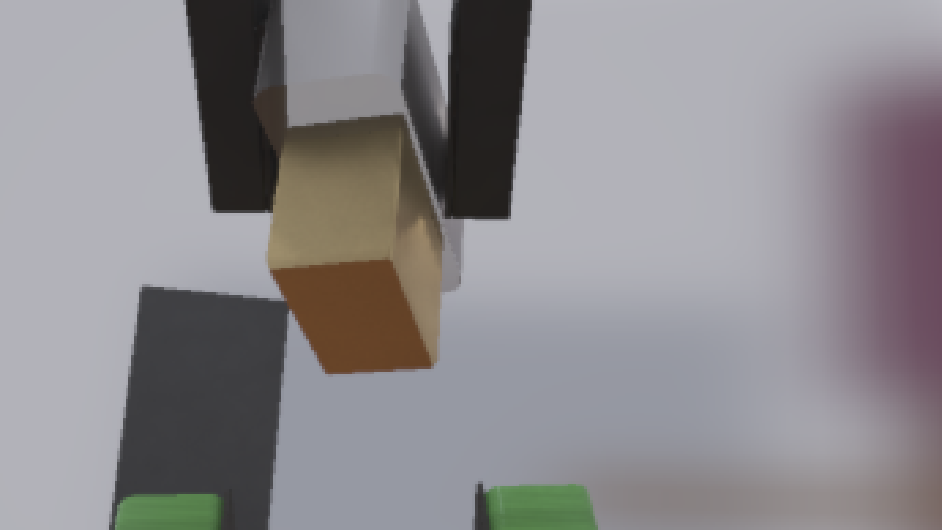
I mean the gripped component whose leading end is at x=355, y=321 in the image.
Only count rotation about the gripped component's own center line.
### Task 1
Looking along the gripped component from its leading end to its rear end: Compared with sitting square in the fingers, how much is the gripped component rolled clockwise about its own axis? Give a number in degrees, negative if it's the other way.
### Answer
-12
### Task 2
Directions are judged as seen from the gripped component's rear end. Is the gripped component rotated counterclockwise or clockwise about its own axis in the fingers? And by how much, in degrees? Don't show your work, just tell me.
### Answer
clockwise, 12°
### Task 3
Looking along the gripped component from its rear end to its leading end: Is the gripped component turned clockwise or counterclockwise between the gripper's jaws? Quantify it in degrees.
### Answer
clockwise, 12°
